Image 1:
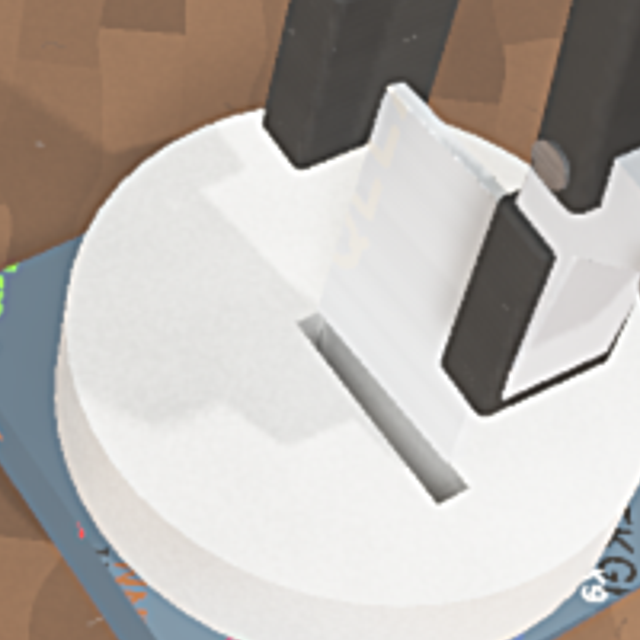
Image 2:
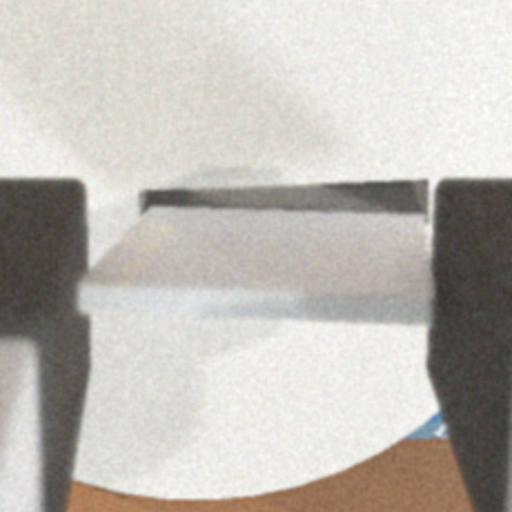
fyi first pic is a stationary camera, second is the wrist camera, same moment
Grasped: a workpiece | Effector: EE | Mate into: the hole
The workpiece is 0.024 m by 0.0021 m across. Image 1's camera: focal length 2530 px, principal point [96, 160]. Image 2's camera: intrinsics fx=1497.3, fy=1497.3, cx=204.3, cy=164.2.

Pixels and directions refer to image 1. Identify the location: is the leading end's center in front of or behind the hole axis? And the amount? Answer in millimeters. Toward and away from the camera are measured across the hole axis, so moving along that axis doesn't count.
0.0 mm
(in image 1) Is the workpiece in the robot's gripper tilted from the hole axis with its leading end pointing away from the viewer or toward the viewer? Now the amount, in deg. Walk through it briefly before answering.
If it were straight, the workpiece would be seen about 35° from end-on
It's seen about 47° from end-on
Its back end leans 47 - 35 = 12° away from the viewer, so its leading end points toward the viewer
So: Toward, 12°
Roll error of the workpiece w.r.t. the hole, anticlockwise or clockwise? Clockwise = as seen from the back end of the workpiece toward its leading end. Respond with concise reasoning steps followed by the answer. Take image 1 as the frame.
Across its leading end, its midline runs from [324, 307] to [455, 461]
Matched to the hole, that would run from [320, 309] to [458, 460]
So it's rolled about 2° clockwise
So: Clockwise
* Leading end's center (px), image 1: [388, 382]
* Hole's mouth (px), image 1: [380, 403]
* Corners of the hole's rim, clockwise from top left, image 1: [294, 322], [327, 306], [470, 488], [437, 506]
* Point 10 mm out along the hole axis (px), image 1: [398, 352]
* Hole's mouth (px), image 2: [284, 207]
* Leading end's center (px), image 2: [286, 222]
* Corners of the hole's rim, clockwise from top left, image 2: [137, 189], [429, 178], [429, 224], [140, 236]
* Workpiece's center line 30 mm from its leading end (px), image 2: [254, 298]
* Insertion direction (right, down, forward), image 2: [0.00, -0.29, 0.96]
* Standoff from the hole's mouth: 4.2 mm
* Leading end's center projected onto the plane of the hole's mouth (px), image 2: [284, 207]
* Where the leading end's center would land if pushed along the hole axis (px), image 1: [380, 403]
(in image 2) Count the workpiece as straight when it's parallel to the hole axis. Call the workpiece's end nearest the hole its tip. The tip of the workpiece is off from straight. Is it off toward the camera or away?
away
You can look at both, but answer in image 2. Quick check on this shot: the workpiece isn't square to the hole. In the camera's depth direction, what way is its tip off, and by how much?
Away from the camera, 10°
